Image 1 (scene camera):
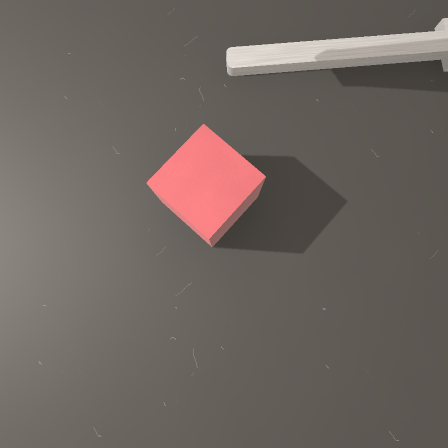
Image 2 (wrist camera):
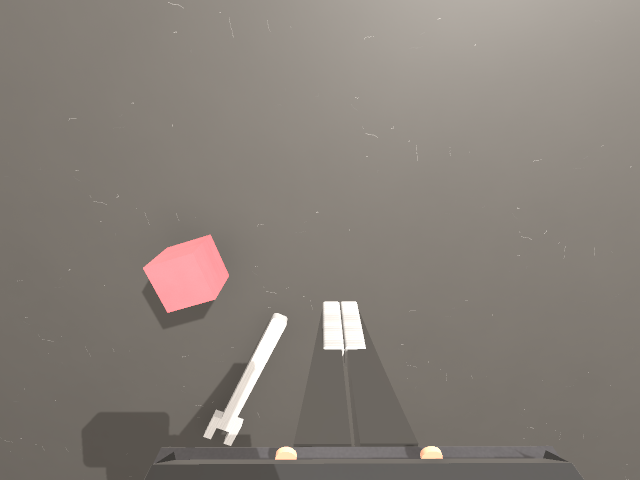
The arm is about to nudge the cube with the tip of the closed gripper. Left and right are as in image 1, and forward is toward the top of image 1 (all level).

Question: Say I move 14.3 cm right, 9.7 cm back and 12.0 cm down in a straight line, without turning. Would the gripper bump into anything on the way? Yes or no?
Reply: Yes
